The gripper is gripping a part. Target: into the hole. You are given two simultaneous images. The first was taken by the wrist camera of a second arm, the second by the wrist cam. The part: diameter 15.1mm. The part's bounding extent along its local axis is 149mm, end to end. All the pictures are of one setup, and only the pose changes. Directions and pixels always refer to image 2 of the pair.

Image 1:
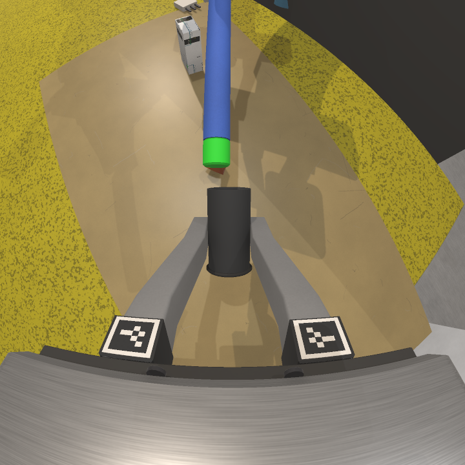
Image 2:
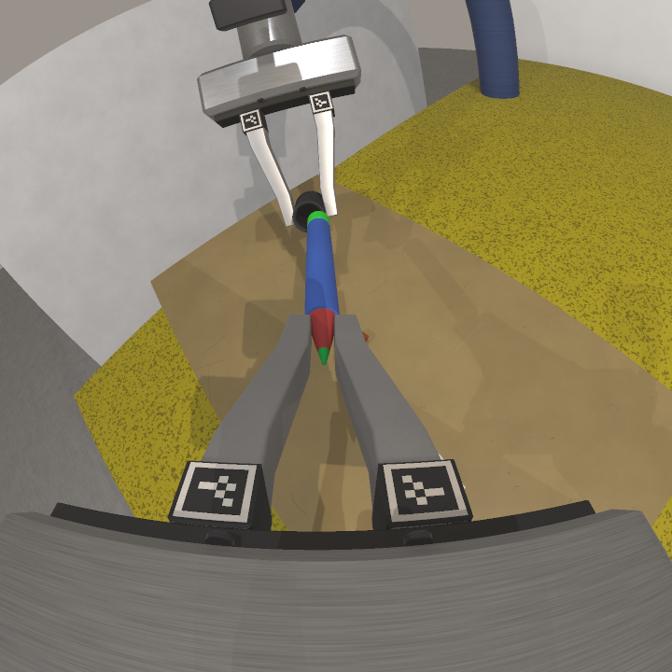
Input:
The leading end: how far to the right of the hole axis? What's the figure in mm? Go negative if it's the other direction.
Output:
7.2
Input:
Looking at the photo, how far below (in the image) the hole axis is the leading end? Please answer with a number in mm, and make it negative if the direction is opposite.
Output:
0.3

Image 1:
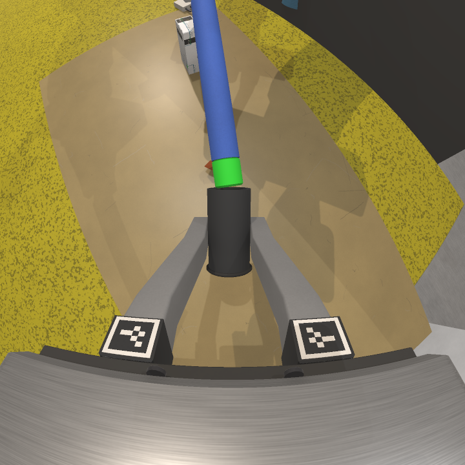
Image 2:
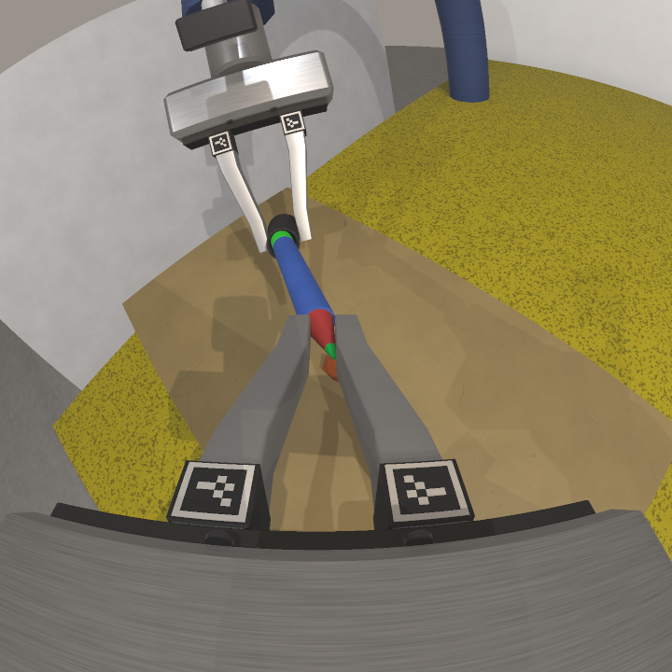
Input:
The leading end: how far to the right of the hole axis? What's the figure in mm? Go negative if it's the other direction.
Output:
-1.4
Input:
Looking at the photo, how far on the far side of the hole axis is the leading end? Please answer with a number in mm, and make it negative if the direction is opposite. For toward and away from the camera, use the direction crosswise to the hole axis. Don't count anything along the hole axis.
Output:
-2.9

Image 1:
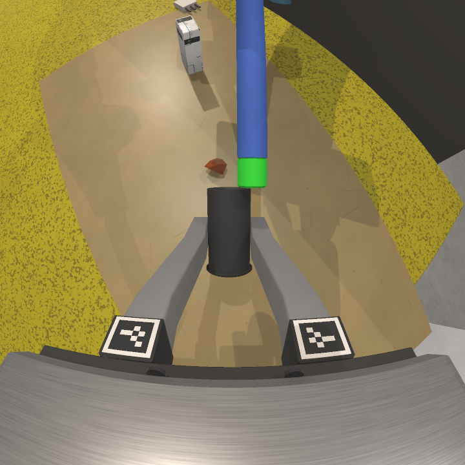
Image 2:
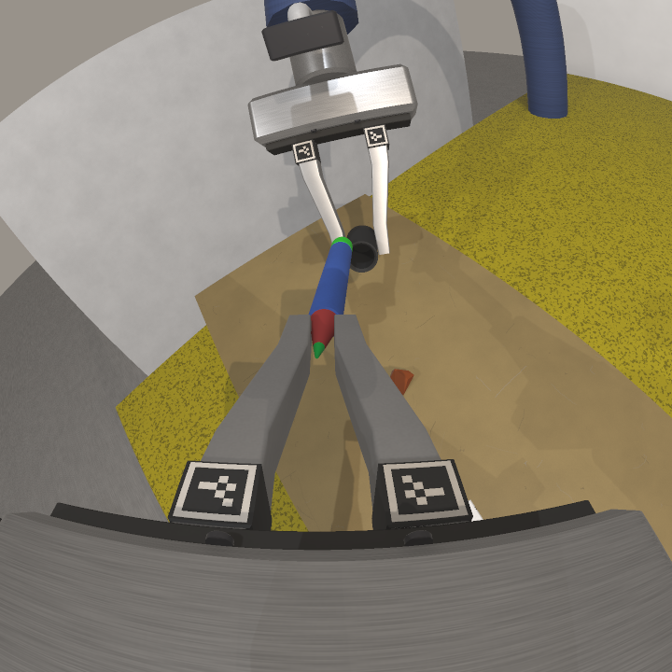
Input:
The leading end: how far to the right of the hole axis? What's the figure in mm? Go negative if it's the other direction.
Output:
-14.9
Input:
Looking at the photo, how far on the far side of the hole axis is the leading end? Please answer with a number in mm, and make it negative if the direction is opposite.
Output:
-6.2

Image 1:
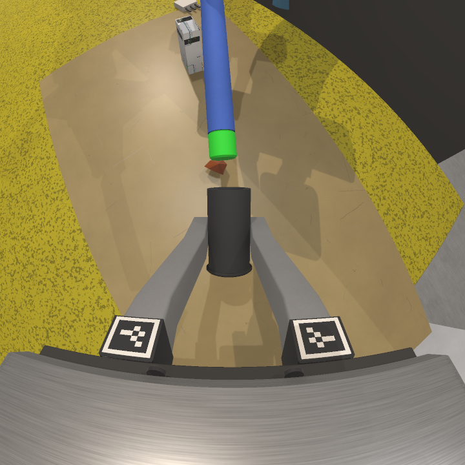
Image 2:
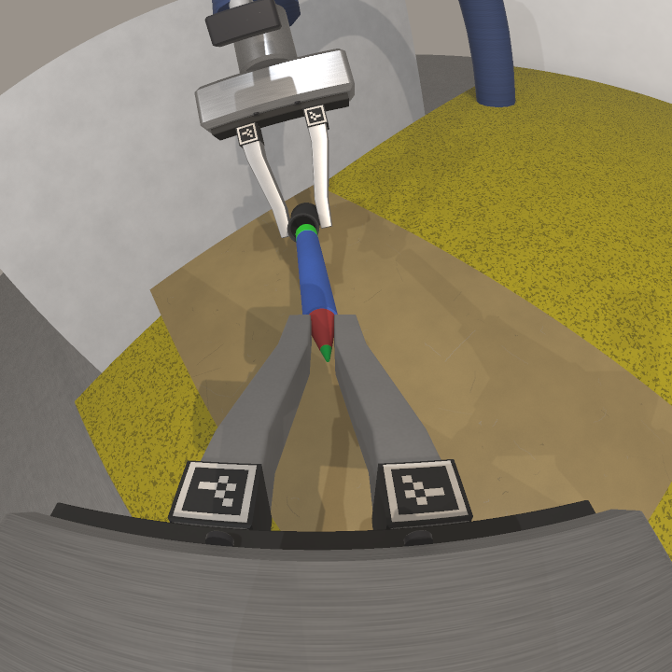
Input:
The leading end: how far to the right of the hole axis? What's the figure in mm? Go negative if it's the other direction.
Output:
3.1
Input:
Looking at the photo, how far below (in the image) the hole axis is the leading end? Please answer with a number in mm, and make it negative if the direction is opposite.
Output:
0.2
